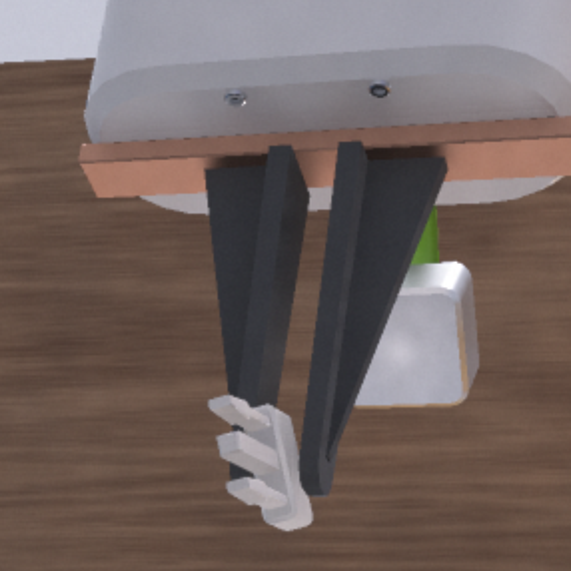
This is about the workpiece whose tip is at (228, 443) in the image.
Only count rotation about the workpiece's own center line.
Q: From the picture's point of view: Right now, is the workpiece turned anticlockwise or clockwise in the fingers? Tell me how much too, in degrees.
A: anticlockwise, 15 deg

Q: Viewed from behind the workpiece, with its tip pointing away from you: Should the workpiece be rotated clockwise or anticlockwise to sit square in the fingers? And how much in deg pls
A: anticlockwise, 15 deg

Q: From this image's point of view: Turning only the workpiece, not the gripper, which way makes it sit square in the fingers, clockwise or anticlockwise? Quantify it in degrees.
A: clockwise, 15 deg
